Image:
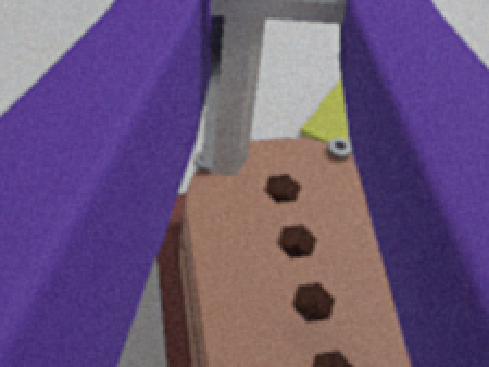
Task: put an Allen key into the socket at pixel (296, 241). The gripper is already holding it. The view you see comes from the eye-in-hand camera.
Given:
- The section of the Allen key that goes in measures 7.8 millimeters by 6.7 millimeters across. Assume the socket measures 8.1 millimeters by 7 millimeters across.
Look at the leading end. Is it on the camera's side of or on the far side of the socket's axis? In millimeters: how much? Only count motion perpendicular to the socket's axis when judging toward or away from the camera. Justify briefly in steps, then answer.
Leading end at [224, 159], socket at [296, 241]
Gap along the axis ≈ 22.5 mm
Pushed straight in, it lands at [214, 248]
Its miss has a component of 20.9 px towards the camera
Scale that way ≈ 4.76 px/mm
Offset = 20.9 / 4.76 = 4.4 mm
So: 4.4 mm to the camera's side
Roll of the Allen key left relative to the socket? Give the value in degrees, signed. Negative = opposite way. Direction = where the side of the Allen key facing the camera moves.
+12
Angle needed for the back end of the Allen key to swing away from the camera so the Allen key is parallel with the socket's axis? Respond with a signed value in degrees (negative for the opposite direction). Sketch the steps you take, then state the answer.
If it were straight, the Allen key would be seen about 43° from end-on
It's seen about 33° from end-on
Its back end leans 43 - 33 = 10° towards the camera, so its leading end points away from the camera
So: +10
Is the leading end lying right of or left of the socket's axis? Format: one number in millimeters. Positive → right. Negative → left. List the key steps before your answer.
Leading end at [224, 159], socket at [296, 241]
Gap along the axis ≈ 22.5 mm
Pushed straight in, it lands at [214, 248]
Its miss has a component of 80.6 px left
Scale that way ≈ 5.47 px/mm
Offset = 80.6 / 5.47 = 14.7 mm
So: -14.7
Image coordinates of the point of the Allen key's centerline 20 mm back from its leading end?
[232, 82]
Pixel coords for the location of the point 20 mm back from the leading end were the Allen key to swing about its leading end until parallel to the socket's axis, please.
[235, 66]
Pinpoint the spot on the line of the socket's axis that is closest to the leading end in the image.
[313, 153]
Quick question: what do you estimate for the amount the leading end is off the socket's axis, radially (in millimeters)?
15.4
